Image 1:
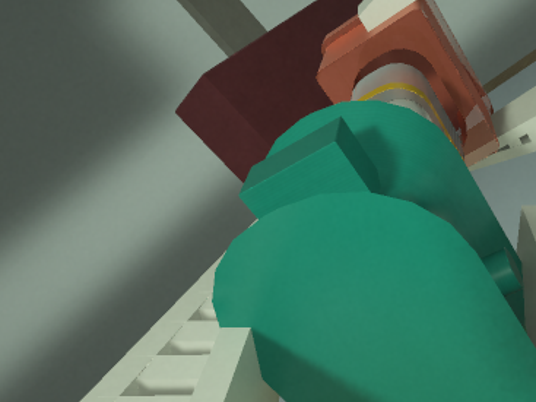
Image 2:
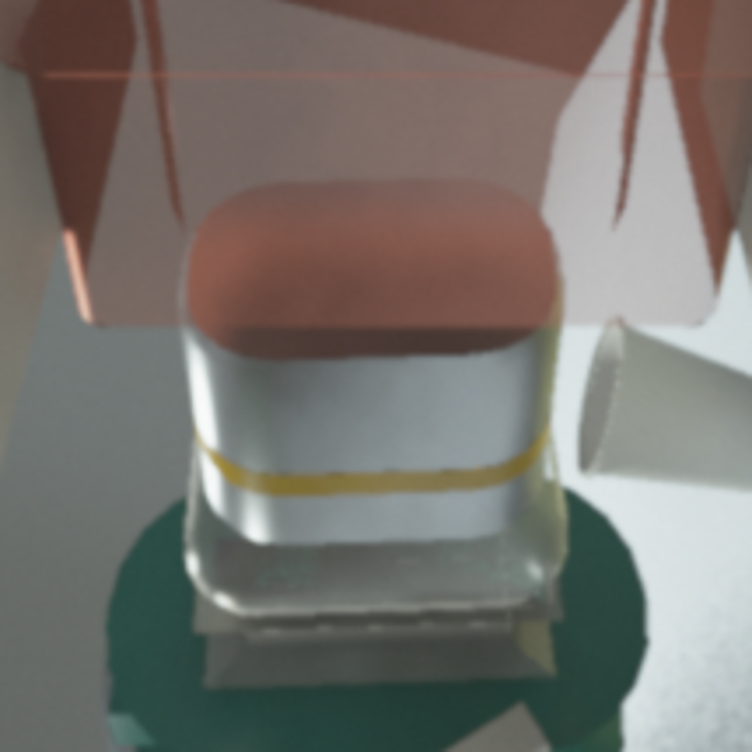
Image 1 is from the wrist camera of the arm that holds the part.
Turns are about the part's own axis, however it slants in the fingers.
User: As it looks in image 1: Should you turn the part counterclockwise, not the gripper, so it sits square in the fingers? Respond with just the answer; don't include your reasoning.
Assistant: no

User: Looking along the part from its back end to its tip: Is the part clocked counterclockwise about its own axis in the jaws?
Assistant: yes

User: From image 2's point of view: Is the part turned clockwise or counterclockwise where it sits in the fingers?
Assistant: clockwise
